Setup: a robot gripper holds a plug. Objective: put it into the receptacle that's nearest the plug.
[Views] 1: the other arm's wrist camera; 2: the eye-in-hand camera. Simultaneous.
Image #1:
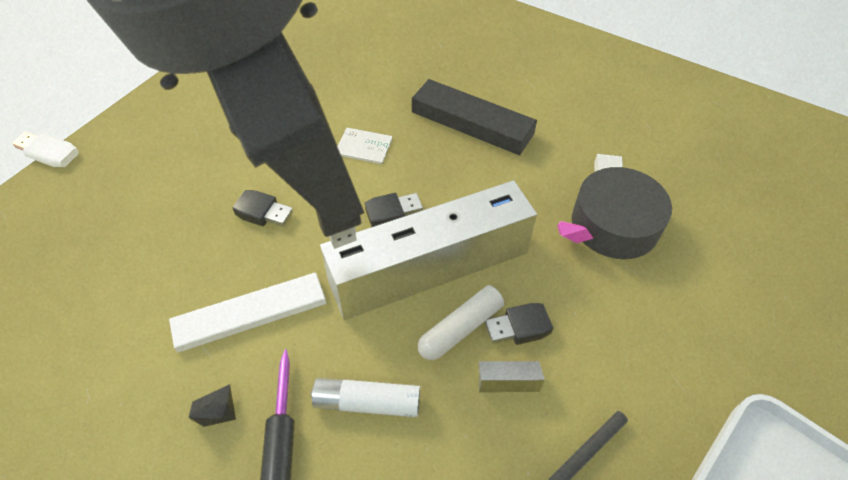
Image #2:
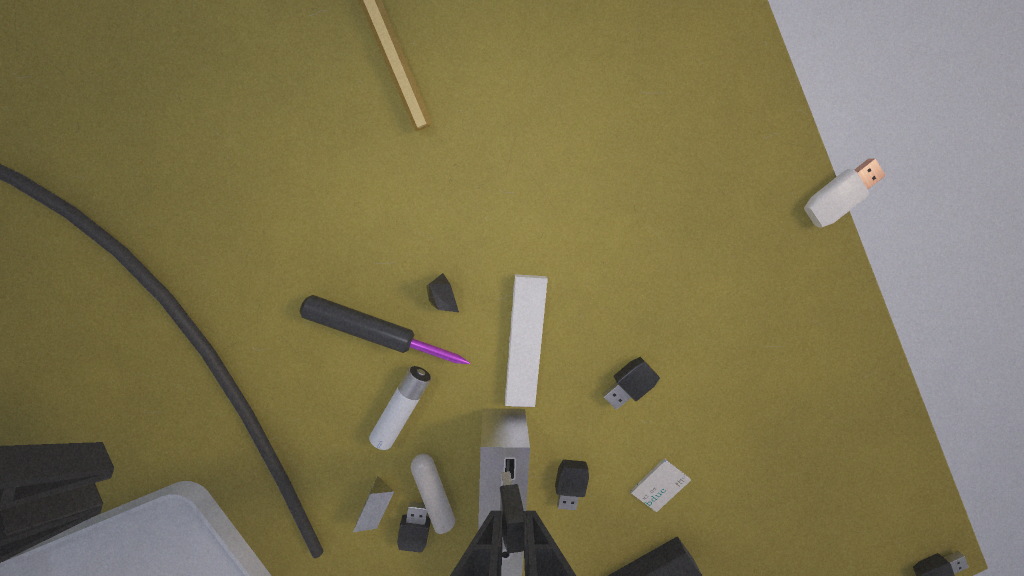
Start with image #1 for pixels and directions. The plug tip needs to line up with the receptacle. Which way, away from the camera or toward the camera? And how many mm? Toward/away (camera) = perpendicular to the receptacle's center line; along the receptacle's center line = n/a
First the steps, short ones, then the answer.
Image #1: tip at (344, 242), receptacle at (351, 251)
Image #2: tip at (505, 481), receptacle at (509, 468)
Let g be the gap along the axis, d the offset away from image #1's camera, and s the offset to the right in image #1
s ≈ -2.8 mm
In image #1 it looks 4.9 mm out along the axis: 0.58 g + 0.81 d + 0.01 s = 4.9
In image #2 it looks -2.4 mm across the axis (right is positive): 0.96 d - 0.29 s = -2.4
Solving: g = 13.2 mm, d = -3.3 mm
So: away, 3.3 mm
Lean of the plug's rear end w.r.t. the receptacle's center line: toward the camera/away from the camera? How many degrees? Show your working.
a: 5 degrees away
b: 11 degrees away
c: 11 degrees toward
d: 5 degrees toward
If it were straight, the plug would be seen about 37° from end-on
It's seen about 42° from end-on
Its rear end leans 42 - 37 = 5° away from the camera, so its tip points toward the camera
So: a
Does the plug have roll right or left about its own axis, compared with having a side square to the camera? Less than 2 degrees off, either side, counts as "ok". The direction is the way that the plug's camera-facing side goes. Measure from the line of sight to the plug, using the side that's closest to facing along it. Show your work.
Across its tip, its midline runs from (332, 246) to (355, 237)
Square to the camera, that would run from (331, 244) to (356, 239)
So it's rolled about 12° right
So: right
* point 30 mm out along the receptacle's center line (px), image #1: (345, 214)
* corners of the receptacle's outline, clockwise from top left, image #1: (338, 251), (361, 244), (364, 251), (341, 259)
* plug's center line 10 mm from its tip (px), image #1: (341, 228)
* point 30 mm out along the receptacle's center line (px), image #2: (512, 515)
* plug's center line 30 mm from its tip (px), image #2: (514, 533)
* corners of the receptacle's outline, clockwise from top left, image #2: (505, 458), (514, 458), (513, 478), (504, 478)
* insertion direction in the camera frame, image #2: [-0.05, -0.24, 0.97]
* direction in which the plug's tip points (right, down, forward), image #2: [-0.15, -0.24, 0.96]
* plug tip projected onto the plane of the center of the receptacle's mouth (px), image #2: (504, 463)
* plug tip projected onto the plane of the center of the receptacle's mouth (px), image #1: (346, 257)
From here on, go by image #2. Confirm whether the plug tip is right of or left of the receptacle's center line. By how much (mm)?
left, 2.5 mm
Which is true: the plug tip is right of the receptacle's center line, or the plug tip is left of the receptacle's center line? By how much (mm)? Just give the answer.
left, 2.5 mm
